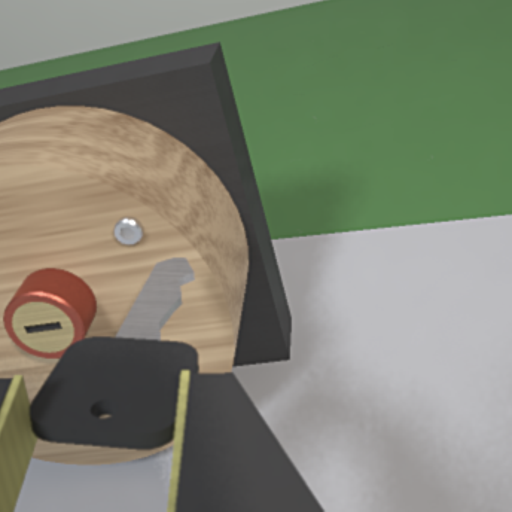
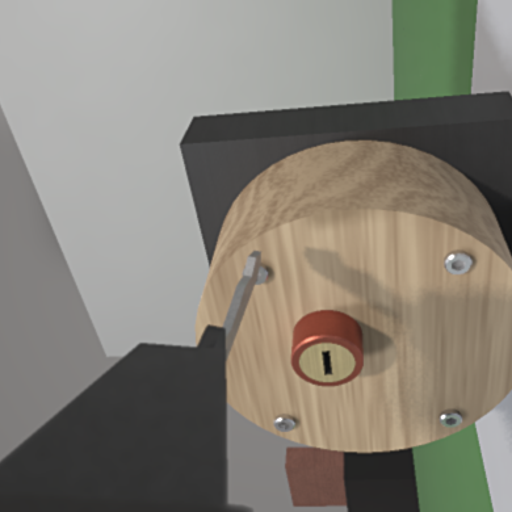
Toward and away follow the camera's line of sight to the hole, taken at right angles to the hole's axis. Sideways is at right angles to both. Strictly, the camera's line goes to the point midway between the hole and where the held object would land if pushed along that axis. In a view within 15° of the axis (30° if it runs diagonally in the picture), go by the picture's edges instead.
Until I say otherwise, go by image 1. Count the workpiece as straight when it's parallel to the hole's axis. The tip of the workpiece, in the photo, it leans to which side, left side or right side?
right

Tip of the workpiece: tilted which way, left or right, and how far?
5° to the right

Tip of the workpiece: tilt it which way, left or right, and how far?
5° to the left

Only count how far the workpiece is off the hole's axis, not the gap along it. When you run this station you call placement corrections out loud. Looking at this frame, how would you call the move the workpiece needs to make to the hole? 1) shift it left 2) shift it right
1

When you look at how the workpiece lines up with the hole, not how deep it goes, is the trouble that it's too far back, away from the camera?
No

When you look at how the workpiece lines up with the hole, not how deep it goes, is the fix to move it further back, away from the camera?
Yes

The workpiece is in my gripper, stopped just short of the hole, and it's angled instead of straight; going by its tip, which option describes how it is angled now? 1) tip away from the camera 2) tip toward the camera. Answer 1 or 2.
1

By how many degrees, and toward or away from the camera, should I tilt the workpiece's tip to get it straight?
6 degrees, toward the camera.

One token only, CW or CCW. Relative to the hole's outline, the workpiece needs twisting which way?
CCW

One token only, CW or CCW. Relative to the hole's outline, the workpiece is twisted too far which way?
CW
